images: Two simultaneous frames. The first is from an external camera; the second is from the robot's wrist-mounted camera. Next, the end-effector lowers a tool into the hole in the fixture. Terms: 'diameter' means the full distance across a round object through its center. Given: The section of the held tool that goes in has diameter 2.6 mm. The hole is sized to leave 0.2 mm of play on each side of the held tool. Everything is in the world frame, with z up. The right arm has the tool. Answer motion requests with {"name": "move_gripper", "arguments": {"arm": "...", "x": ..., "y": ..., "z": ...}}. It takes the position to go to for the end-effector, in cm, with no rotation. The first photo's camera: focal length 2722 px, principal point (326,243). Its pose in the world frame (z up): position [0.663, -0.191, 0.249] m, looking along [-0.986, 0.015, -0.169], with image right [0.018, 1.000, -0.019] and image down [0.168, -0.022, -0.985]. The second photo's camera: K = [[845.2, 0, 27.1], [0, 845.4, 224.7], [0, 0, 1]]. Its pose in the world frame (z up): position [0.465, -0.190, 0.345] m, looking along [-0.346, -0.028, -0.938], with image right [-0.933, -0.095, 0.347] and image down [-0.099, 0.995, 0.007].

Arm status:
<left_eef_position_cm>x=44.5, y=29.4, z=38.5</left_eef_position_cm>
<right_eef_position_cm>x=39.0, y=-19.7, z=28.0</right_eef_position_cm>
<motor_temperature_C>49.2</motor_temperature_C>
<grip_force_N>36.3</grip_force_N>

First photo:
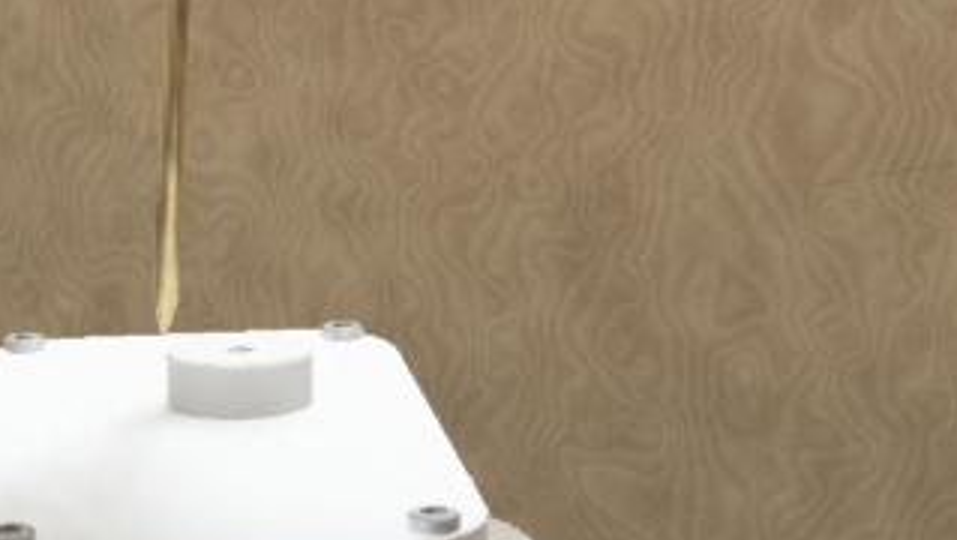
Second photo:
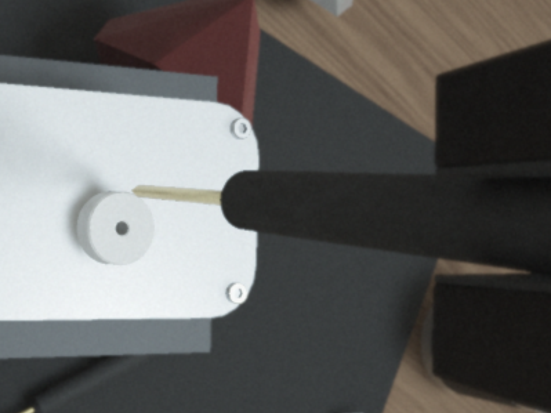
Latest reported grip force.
36.3 N

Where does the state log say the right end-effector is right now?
x=39.0, y=-19.7, z=28.0

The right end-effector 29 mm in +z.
{"name": "move_gripper", "arguments": {"arm": "right", "x": 39.0, "y": -19.7, "z": 30.9}}
